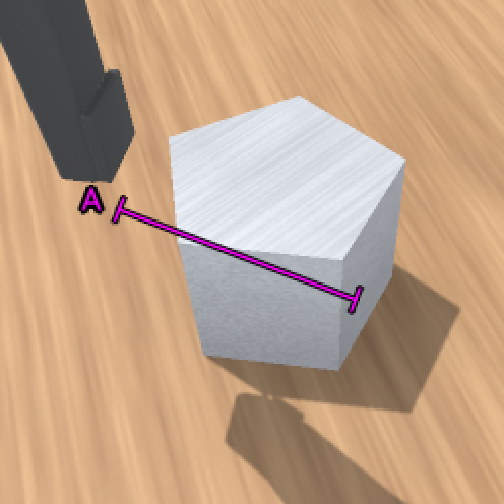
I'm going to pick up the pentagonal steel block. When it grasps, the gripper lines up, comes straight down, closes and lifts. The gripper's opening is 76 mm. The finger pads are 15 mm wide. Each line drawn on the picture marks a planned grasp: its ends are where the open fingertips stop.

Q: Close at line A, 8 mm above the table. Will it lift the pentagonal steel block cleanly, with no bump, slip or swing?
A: No
